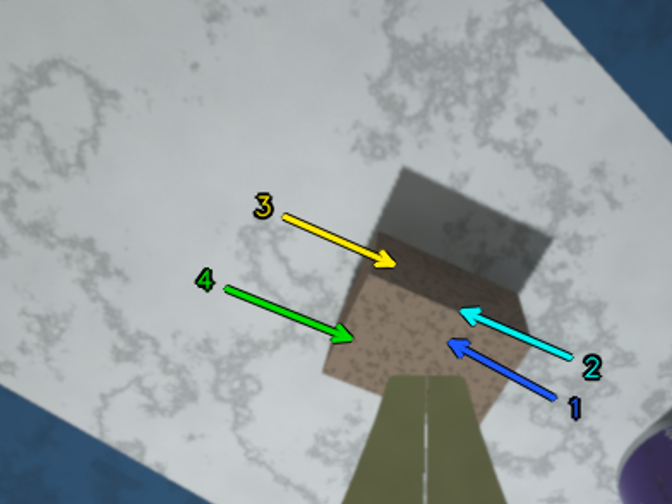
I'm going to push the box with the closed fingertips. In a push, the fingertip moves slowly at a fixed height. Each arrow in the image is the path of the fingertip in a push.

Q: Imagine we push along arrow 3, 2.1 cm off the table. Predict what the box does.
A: It slides, and turns clockwise by about 15° (seen from above).

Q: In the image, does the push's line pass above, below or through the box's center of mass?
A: Above it

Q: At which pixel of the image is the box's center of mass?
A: [426, 330]

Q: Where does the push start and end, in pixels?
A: From [284, 216] to [392, 264]
